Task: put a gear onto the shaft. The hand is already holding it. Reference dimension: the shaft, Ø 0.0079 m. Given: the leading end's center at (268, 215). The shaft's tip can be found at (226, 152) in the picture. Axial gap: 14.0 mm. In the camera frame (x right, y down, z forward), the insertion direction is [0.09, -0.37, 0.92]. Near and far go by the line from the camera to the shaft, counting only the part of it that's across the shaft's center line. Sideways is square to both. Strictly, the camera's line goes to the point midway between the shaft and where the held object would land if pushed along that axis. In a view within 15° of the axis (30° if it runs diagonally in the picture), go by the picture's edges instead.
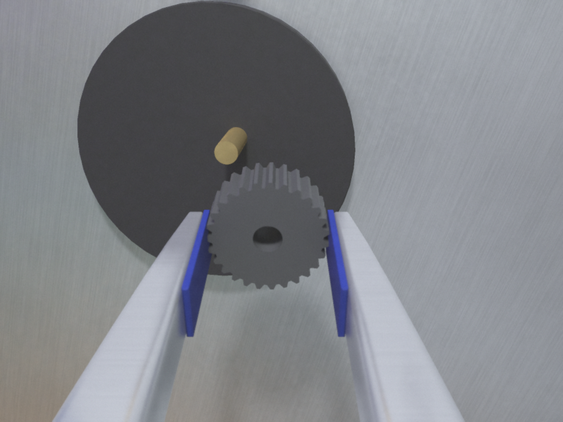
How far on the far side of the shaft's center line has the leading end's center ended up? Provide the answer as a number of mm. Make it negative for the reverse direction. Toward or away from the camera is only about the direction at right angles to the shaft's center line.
7.9
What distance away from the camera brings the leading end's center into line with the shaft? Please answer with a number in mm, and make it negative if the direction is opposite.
-7.9
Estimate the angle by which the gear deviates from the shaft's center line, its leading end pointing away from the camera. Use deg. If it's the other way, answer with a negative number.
-3
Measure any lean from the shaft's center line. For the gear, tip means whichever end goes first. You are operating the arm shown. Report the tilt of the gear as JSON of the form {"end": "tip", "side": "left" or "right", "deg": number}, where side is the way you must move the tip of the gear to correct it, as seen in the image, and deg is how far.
{"end": "tip", "side": "right", "deg": 7}
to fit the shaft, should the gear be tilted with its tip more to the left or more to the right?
right
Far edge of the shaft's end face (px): (221, 163)
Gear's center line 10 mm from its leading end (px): (268, 230)
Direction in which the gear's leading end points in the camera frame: [0.00, -0.46, 0.89]
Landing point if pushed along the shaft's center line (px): (273, 199)
